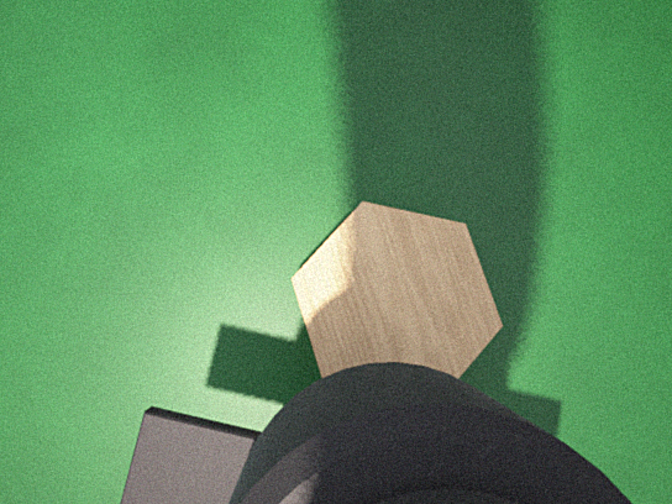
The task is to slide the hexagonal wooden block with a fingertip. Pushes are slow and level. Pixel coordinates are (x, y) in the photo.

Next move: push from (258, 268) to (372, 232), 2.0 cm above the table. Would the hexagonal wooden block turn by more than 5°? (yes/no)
yes
